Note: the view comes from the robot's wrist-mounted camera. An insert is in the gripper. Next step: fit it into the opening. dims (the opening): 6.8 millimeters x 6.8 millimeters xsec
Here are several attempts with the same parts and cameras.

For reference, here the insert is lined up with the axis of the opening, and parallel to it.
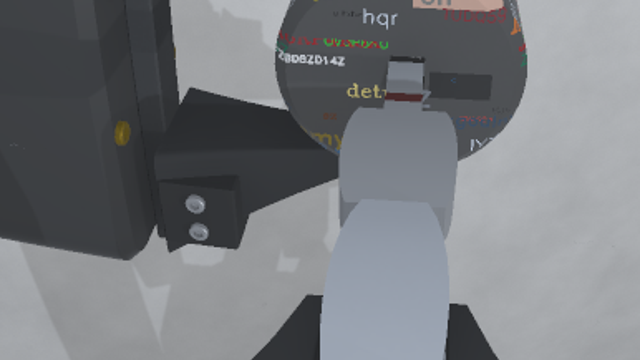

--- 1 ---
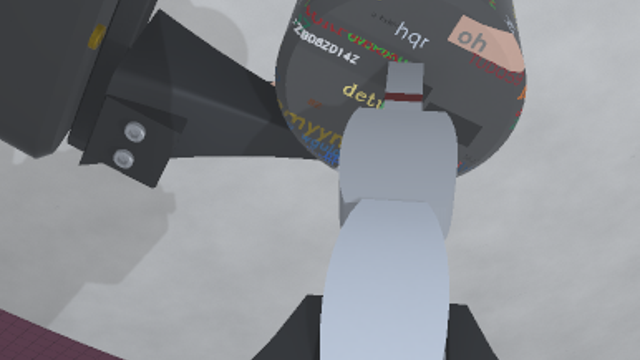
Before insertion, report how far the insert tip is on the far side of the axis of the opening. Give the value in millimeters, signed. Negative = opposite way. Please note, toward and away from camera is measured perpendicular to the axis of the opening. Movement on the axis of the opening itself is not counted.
-4

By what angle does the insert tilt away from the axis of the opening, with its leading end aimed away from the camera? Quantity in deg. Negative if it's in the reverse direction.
0
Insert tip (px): [405, 76]
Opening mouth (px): [407, 93]
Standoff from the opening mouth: 0 mm

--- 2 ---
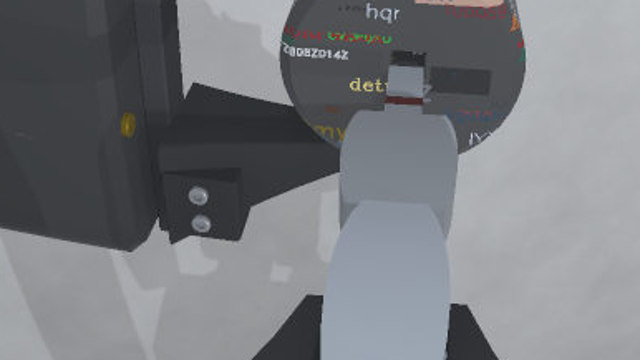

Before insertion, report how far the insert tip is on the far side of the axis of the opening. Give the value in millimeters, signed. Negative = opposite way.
0

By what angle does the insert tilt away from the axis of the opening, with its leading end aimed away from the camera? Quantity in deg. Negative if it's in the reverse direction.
0
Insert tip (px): [405, 80]
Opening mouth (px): [407, 67]
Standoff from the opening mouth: 5 mm

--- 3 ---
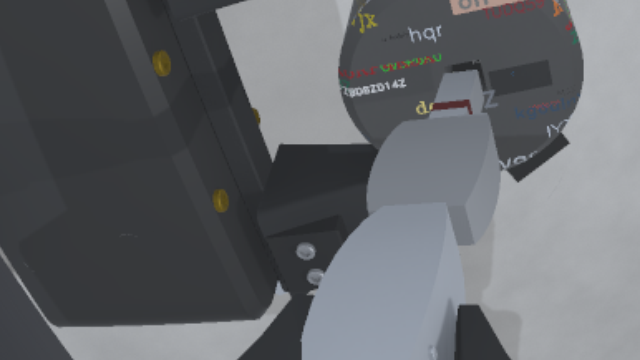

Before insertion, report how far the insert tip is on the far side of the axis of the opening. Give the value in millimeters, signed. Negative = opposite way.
-2
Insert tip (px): [464, 85]
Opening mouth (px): [465, 78]
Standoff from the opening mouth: 5 mm

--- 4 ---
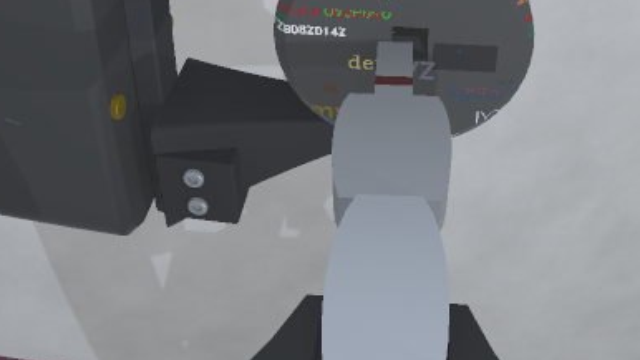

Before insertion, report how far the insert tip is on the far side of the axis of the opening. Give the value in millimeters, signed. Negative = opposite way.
3

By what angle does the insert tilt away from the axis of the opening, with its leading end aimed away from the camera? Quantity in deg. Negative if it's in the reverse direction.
-2
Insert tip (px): [395, 55]
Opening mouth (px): [409, 43]
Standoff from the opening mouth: 0 mm

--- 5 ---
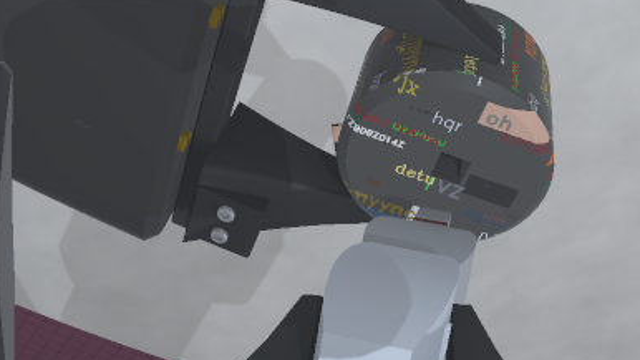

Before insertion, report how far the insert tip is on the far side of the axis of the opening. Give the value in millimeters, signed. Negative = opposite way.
-1

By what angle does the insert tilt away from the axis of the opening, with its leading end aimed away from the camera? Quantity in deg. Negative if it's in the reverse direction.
30
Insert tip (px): [433, 224]
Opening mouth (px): [450, 168]
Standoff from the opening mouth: 19 mm

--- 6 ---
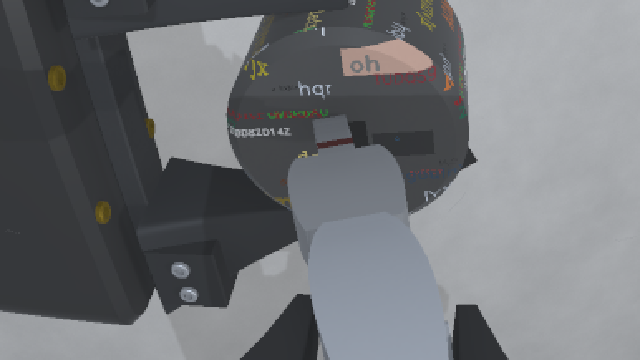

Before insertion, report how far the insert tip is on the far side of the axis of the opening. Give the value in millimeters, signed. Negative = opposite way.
-1

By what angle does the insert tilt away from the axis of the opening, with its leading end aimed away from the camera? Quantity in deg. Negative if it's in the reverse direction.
14
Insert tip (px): [331, 131]
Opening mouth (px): [349, 136]
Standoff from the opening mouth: 1 mm

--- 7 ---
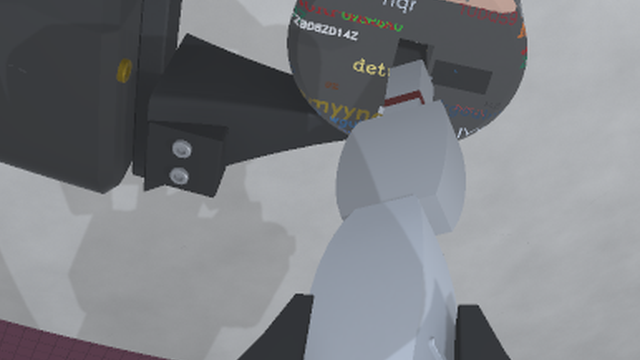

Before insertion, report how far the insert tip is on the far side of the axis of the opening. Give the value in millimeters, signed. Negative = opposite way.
-1

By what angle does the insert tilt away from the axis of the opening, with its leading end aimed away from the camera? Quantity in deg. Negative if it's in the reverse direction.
2
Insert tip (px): [411, 77]
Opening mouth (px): [413, 56]
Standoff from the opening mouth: 9 mm
